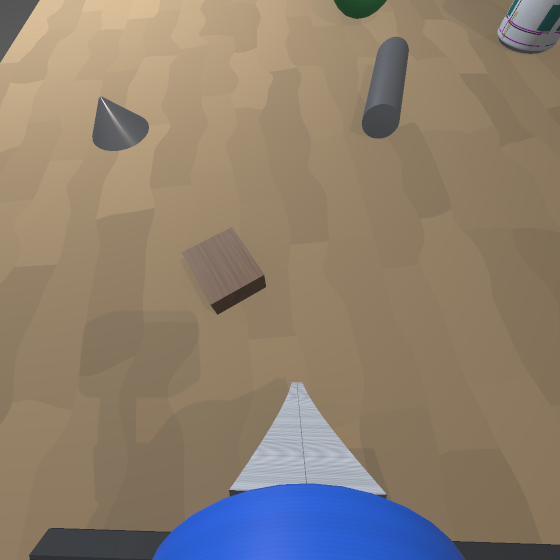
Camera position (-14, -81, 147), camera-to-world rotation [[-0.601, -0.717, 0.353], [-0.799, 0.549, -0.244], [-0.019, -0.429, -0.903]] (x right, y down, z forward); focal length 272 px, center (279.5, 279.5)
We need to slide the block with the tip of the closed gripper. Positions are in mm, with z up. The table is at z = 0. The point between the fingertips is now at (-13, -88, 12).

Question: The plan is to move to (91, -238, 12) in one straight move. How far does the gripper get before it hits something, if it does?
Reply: All the way

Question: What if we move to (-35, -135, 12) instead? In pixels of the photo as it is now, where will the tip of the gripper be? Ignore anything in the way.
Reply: (404, 372)
